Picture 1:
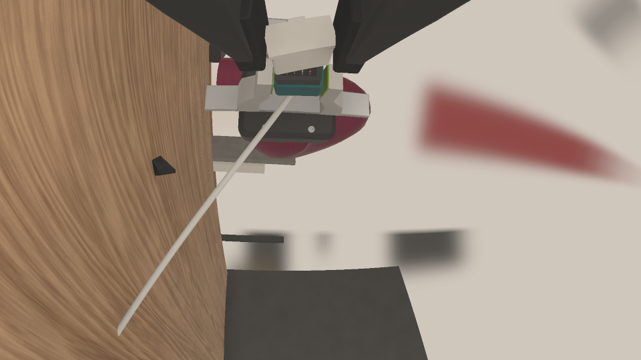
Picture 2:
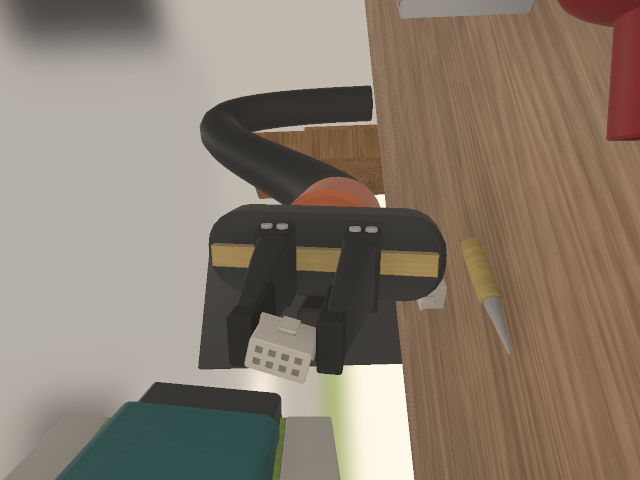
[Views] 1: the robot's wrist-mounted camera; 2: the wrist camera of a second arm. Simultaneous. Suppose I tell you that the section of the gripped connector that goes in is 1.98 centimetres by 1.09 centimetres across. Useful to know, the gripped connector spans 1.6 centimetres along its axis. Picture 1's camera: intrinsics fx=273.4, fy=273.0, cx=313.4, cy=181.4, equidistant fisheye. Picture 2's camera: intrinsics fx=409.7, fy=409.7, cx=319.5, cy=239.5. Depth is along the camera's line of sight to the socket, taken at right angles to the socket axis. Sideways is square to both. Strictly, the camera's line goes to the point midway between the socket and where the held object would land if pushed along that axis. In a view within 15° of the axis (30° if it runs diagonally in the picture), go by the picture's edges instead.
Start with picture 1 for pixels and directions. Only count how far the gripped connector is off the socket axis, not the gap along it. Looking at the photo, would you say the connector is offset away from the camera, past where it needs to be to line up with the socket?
No
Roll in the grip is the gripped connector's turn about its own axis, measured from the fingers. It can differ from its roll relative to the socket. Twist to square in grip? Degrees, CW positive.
+13.7°
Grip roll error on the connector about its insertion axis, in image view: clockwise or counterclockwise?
counterclockwise
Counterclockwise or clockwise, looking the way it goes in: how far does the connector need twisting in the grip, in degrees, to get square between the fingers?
clockwise, 13.7 degrees
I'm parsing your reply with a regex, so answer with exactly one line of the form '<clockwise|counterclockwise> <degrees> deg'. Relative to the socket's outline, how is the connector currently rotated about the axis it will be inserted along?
counterclockwise 13.7 deg
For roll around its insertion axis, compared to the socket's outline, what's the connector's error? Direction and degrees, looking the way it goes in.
Counterclockwise 13.7°
